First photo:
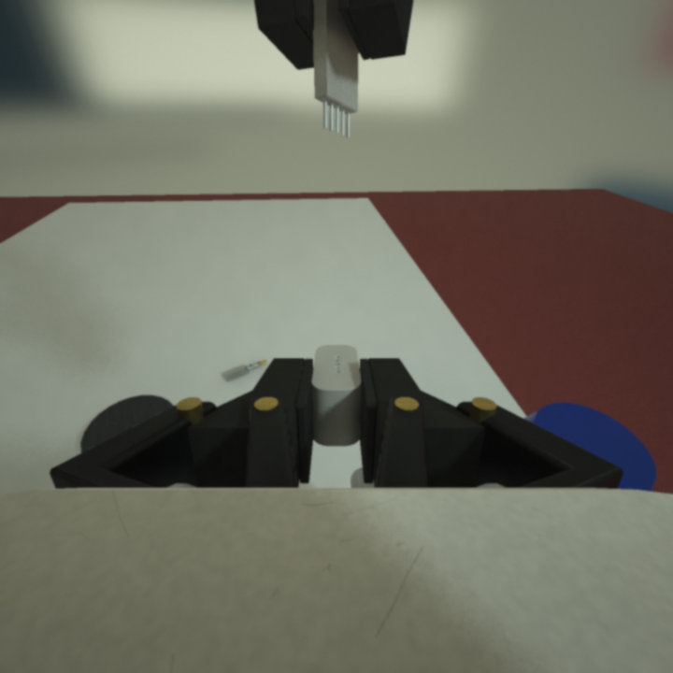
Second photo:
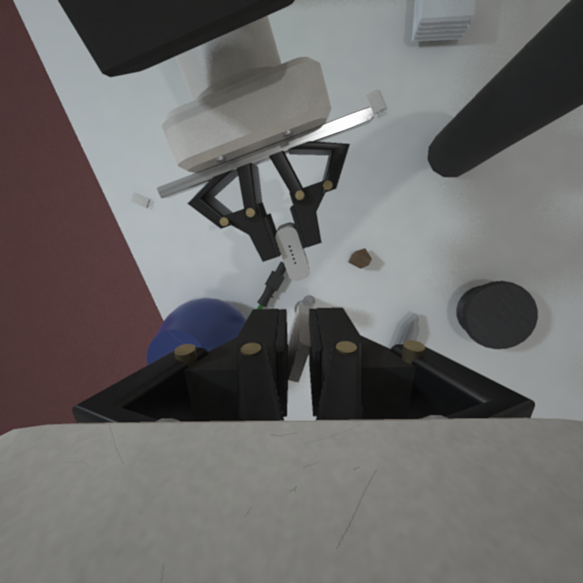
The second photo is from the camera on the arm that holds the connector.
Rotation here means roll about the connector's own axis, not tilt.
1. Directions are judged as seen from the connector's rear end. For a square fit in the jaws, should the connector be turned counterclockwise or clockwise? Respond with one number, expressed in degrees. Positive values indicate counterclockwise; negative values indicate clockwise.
17
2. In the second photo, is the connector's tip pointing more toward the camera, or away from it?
Away
